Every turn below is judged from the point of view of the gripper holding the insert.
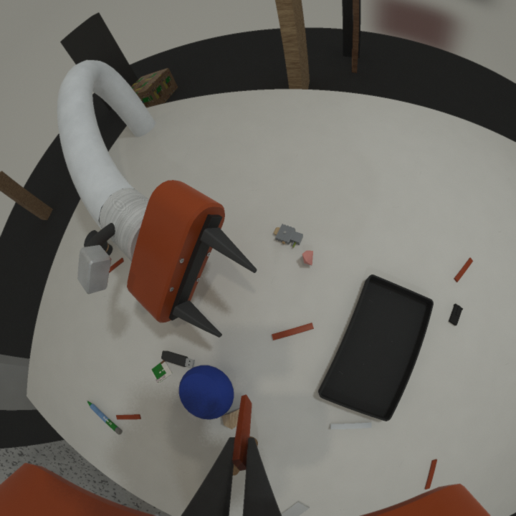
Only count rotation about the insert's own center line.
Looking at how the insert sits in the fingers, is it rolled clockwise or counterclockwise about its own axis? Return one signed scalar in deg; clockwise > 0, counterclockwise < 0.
-25.0
